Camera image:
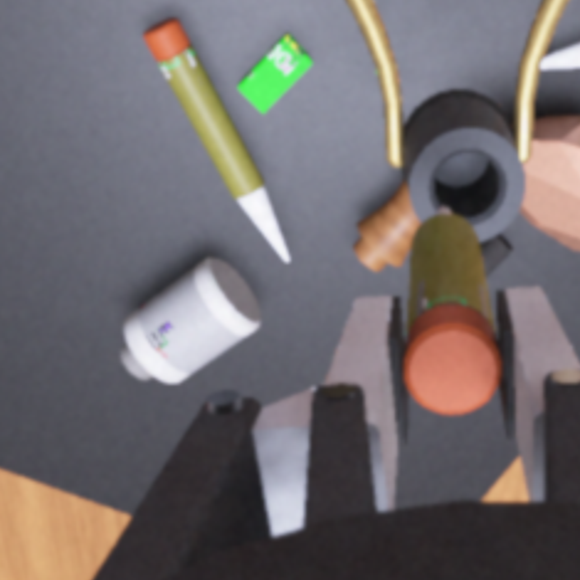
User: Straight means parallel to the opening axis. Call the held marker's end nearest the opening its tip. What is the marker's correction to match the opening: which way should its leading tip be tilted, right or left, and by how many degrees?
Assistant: Left, 2 degrees
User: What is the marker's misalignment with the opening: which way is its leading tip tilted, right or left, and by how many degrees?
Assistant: Right, 2 degrees
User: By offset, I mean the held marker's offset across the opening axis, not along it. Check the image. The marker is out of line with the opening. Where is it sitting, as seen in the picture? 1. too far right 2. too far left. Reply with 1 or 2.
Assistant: 2
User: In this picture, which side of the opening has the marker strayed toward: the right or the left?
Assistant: It has strayed toward the left.
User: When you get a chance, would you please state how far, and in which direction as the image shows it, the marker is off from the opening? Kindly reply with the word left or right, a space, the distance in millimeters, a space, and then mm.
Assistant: left 8 mm
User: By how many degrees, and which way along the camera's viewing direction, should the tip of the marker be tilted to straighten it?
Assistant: 11° toward the camera
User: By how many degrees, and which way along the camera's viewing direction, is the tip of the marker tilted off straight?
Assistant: 11° away from the camera
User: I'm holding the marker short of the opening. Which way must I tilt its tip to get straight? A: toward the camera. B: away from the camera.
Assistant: A
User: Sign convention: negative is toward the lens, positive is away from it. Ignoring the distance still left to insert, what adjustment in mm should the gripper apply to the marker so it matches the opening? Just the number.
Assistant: 2
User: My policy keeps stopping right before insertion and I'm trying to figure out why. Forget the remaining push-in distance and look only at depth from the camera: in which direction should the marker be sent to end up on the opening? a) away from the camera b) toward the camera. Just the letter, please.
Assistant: a
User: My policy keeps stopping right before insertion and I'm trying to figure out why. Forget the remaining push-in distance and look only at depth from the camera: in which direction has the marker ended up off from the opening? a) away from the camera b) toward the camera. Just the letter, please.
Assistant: b
